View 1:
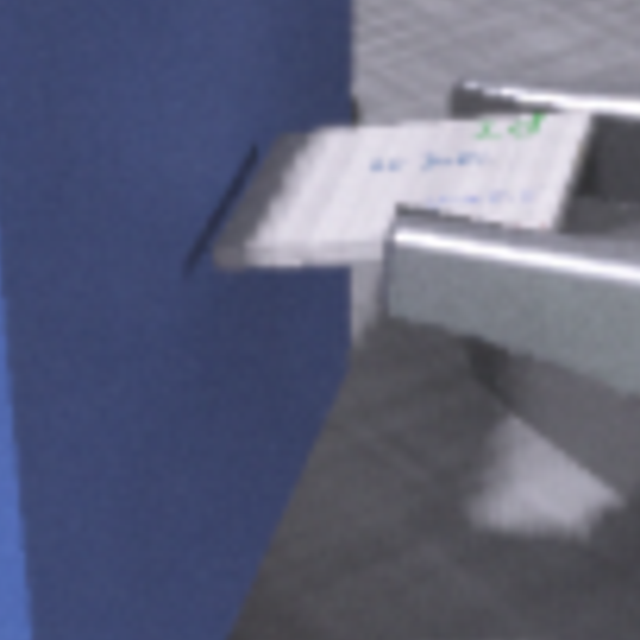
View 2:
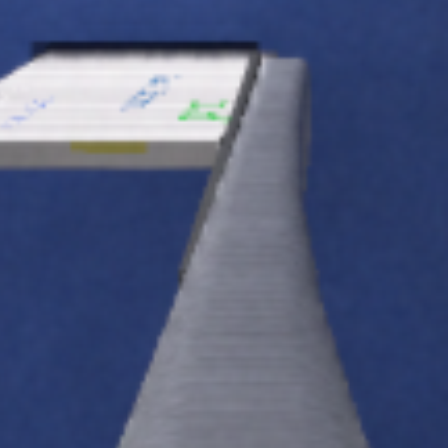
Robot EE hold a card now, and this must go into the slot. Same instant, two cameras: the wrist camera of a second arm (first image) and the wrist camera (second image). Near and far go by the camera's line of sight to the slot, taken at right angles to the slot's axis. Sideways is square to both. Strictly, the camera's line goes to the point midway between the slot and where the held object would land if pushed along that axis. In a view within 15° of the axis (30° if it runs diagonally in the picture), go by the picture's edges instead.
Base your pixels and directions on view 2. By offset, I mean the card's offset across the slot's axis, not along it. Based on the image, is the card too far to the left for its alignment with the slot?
No

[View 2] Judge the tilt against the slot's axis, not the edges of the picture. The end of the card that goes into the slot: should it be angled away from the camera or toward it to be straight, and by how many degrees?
Toward the camera, 11°

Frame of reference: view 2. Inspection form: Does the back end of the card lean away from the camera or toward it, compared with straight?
The back end leans 11° toward the camera.

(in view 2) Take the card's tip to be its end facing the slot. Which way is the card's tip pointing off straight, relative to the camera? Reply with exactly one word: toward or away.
away
